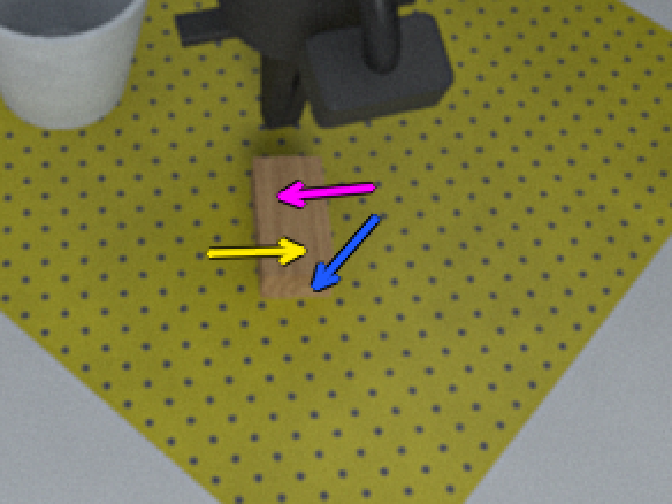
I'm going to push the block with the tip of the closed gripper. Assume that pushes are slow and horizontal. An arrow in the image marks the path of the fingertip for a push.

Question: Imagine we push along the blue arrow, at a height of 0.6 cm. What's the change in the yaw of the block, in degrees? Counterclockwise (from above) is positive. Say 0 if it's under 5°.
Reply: -23
